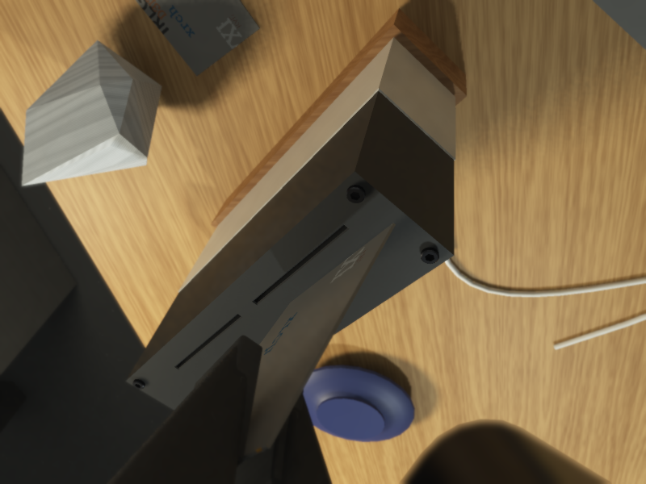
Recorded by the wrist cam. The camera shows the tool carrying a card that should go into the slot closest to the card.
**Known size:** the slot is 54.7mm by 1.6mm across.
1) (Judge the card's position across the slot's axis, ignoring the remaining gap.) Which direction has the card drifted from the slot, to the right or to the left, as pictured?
It has drifted to the right.
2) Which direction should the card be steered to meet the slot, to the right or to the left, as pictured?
It should be steered to the left.
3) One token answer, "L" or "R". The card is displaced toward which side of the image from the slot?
R
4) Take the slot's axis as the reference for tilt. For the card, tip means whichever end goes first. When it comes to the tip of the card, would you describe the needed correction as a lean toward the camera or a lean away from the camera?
Toward
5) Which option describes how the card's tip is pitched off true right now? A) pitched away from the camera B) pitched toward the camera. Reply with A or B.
A
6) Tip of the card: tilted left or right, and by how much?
Right by 12°
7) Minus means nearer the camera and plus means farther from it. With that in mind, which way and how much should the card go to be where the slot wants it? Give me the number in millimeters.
+13 mm
